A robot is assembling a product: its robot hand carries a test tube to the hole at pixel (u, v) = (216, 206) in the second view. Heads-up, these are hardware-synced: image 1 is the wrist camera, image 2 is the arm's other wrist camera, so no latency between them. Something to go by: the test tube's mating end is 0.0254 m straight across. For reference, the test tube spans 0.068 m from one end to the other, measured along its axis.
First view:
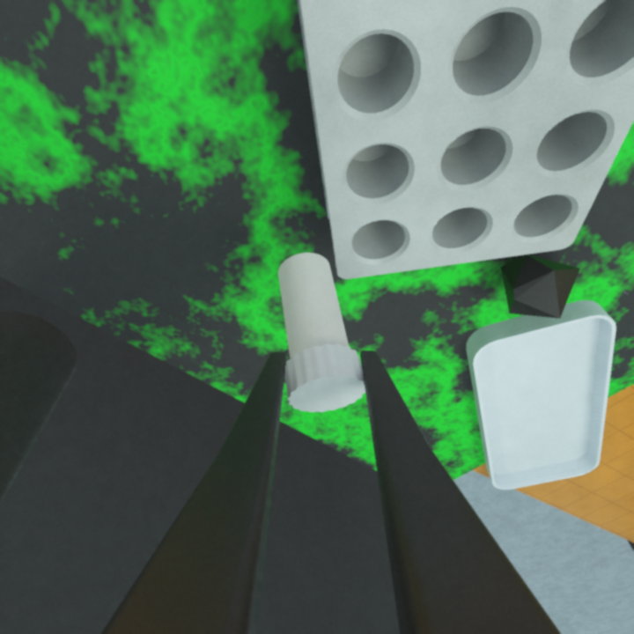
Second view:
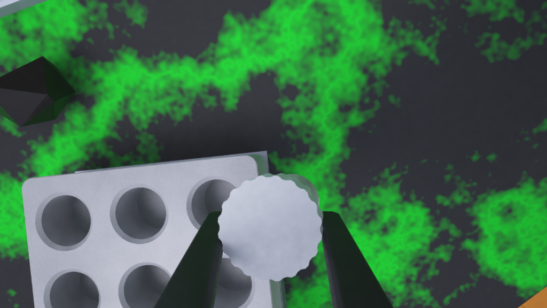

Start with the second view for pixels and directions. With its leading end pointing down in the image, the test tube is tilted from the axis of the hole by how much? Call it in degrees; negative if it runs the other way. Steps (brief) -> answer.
Leading end at (292, 200)
50 mm back along its center line: (277, 218)
If it were straight, that would be at (289, 219)
The difference has a component of 0.8 px up in the image
At about 2.92 px/mm, that's 0.8 / 2.92 = 0.3 mm
Its tail end leans asin(0.3 / 50) = 0° that way
Answer: 0
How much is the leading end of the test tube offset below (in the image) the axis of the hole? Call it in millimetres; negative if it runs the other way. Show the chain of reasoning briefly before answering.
Leading end at (292, 200), hole at (216, 206)
Gap along the axis ≈ 10.2 mm
Pushed straight in, it lands at (292, 198)
Its miss has a component of 8.7 px up in the image
Scale that way ≈ 2.01 px/mm
Offset = 8.7 / 2.01 = 4.3 mm
Answer: -4.3
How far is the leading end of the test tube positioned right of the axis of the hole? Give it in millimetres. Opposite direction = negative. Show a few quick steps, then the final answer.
Leading end at (292, 200), hole at (216, 206)
Gap along the axis ≈ 10.2 mm
Pushed straight in, it lands at (292, 198)
Its miss has a component of 76.1 px right
Scale that way ≈ 2.0 px/mm
Offset = 76.1 / 2.0 = 38.0 mm
Answer: 38.0
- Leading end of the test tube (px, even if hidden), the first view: (304, 269)
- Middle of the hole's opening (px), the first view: (379, 243)
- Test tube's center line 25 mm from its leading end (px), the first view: (311, 310)
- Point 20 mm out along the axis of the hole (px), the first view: (385, 273)
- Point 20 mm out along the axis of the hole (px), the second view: (207, 212)
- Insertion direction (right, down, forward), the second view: [0.07, -0.01, 1.00]
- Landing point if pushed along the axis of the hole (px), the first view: (302, 254)
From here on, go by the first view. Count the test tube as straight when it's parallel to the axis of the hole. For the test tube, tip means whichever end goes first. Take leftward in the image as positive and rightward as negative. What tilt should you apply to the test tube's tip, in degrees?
-5°
